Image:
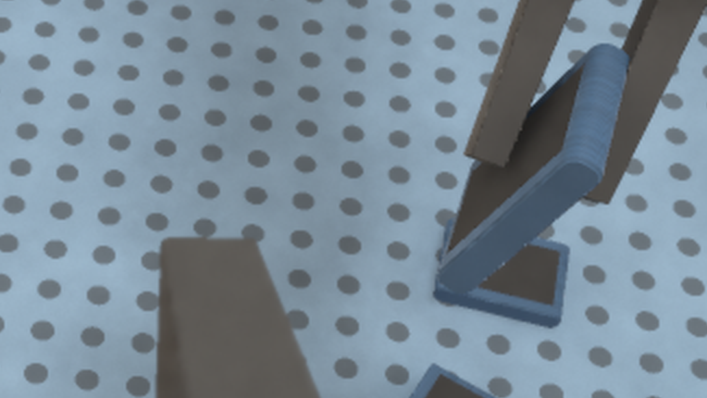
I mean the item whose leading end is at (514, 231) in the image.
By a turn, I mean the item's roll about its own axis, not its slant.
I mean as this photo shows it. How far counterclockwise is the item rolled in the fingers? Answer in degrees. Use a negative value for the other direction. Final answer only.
-15
